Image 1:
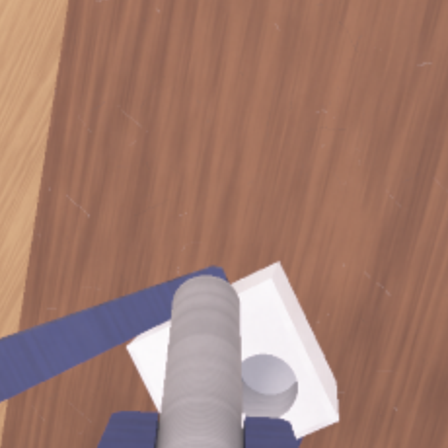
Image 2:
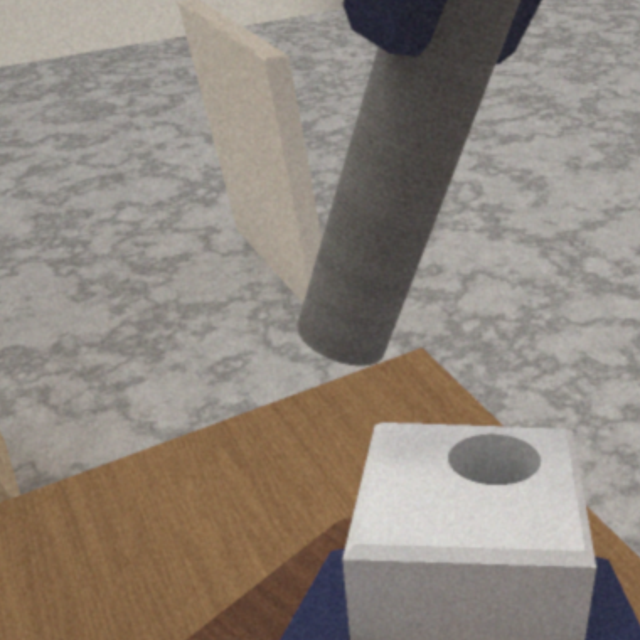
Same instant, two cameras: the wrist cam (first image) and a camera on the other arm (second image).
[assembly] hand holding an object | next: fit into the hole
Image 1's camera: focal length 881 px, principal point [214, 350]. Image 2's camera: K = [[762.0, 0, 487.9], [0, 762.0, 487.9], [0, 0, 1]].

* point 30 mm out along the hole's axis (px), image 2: [504, 262]
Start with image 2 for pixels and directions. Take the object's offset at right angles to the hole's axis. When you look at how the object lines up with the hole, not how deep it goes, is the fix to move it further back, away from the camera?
No
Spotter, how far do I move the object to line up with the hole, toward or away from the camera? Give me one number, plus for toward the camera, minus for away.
+1.9 mm
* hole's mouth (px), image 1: [263, 387]
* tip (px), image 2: [341, 338]
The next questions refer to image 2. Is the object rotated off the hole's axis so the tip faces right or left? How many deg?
left, 20°
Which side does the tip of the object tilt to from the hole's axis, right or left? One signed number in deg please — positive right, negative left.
-20
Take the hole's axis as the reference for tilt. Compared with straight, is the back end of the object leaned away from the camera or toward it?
Toward the camera
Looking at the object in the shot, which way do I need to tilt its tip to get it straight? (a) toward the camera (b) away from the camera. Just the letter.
a
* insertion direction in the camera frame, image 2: [-0.04, 0.81, 0.58]
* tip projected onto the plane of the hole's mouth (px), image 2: [350, 452]
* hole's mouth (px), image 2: [494, 458]
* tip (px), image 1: [206, 305]
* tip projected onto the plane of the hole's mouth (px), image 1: [218, 291]
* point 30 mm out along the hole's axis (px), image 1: [252, 429]
